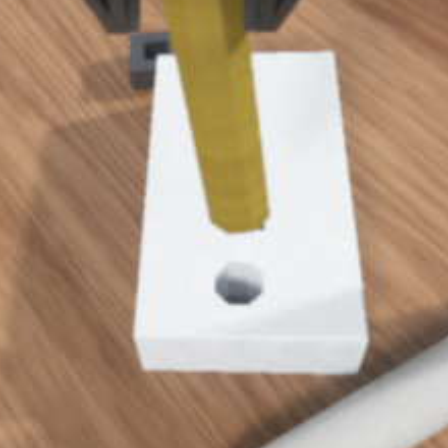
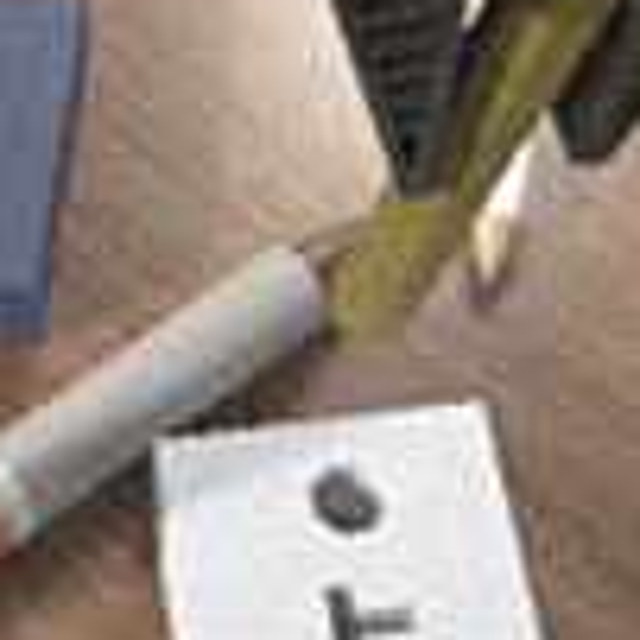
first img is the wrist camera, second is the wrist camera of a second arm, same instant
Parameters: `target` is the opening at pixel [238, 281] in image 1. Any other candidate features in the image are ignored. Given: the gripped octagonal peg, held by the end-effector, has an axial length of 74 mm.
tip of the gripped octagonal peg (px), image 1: [239, 210]
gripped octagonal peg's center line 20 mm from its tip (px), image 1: [226, 130]
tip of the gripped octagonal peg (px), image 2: [371, 305]
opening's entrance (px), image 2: [350, 498]
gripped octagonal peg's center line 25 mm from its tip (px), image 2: [423, 216]
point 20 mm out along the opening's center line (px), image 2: [365, 434]
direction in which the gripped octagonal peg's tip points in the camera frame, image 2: [-0.14, 0.27, 0.95]
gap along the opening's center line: 42 mm
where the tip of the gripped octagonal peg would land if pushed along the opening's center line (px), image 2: [339, 454]
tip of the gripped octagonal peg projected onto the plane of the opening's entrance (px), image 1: [239, 311]

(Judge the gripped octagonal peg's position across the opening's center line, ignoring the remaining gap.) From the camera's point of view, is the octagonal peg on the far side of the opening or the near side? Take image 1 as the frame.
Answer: The near side

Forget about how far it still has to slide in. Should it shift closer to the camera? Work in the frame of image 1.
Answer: No

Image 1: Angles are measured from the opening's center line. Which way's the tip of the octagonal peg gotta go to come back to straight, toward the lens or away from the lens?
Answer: Away

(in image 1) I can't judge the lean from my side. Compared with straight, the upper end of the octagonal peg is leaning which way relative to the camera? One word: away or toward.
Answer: away

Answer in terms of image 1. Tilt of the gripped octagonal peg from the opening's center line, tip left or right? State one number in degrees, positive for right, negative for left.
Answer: 6

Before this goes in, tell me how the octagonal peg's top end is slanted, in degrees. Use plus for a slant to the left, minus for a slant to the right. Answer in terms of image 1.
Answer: +6°

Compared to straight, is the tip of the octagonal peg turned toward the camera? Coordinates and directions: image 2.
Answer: No
